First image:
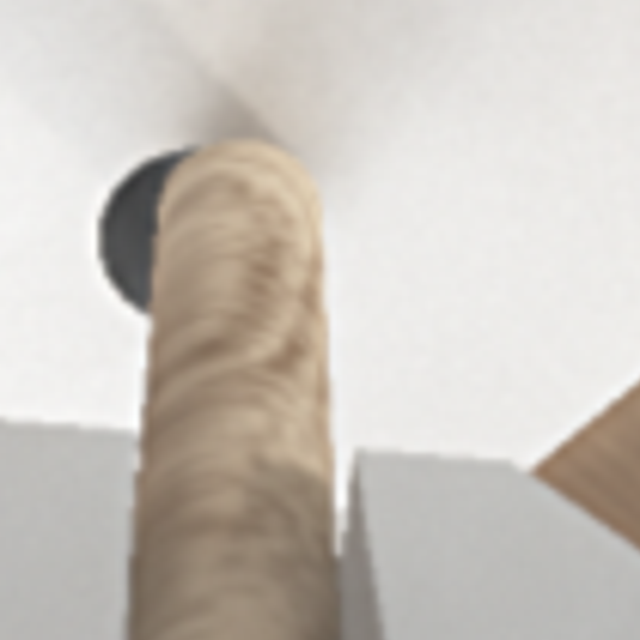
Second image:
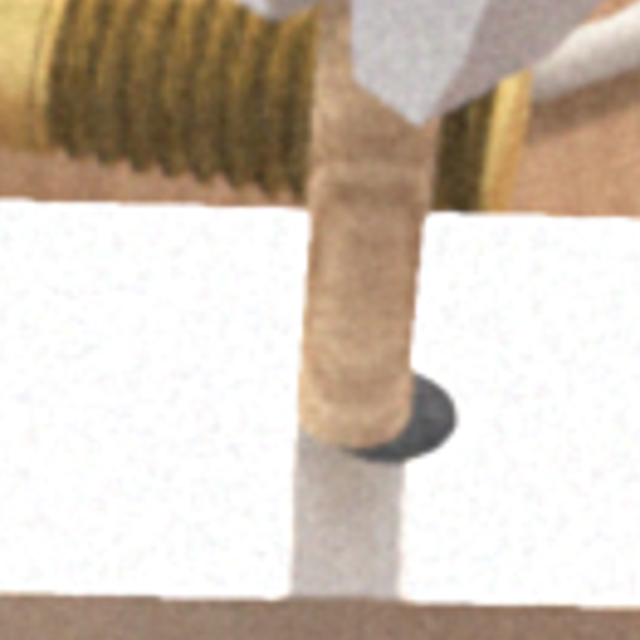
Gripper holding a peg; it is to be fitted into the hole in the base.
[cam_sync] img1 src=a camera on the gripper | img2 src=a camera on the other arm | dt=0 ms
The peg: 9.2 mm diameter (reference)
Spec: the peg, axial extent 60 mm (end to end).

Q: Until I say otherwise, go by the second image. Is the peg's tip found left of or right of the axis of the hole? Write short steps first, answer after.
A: Tip at (351, 405), hole at (388, 412)
Gap along the axis ≈ 0.2 mm
Pushed straight in, it lands at (350, 407)
Its miss has a component of 38.4 px left
Scale that way ≈ 12.89 px/mm
Offset = 38.4 / 12.89 = 3.0 mm
Final answer: Left

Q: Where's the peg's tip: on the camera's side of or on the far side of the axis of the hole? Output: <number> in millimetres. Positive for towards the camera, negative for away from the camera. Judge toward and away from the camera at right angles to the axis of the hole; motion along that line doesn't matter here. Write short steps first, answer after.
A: The second image: tip at (351, 405), hole at (388, 412)
The first image: tip at (241, 215), hole at (196, 240)
Let g be the gap along the axis, d the offset away from the second image's camera, and s the offset to the right in the second image
s ≈ -3.0 mm
In the second image it looks 0.3 mm out along the axis: 0.74 g + 0.67 d + 0.01 s = 0.3
In the first image it looks 2.4 mm across the axis (right is positive): 0.65 d - 0.76 s = 2.4
Solving: g = 0.3 mm, d = 0.2 mm
Final answer: -0.2
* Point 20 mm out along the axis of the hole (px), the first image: (191, 418)
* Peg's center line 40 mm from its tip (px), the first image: (231, 626)
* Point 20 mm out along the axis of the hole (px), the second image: (405, 207)
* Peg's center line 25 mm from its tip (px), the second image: (373, 147)
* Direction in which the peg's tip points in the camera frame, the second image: [-0.06, 0.86, 0.50]
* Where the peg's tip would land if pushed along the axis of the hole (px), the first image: (241, 213)
